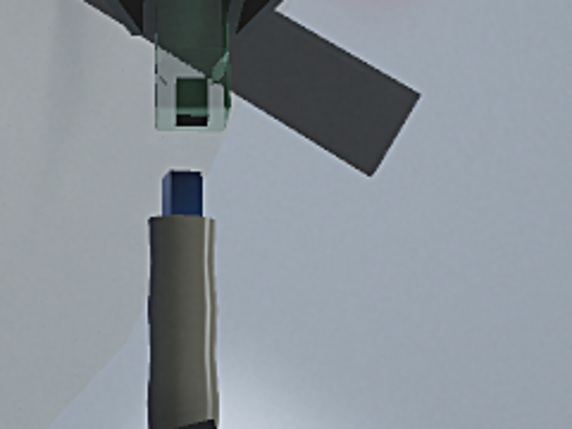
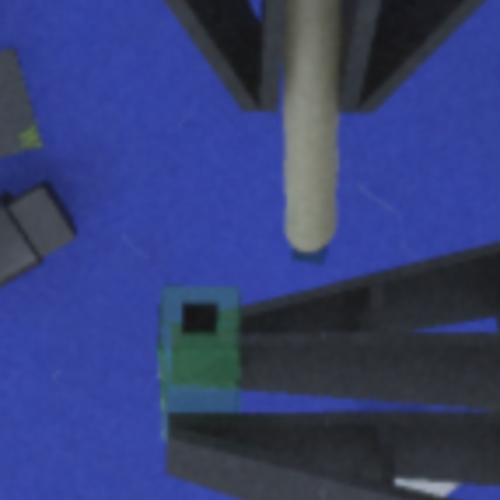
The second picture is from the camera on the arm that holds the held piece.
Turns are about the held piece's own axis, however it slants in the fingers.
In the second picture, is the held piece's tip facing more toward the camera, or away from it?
away

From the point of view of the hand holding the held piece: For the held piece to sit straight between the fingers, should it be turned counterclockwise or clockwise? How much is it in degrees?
counterclockwise, 13 degrees

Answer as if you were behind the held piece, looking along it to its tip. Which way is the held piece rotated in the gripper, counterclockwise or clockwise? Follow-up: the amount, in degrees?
clockwise, 13 degrees
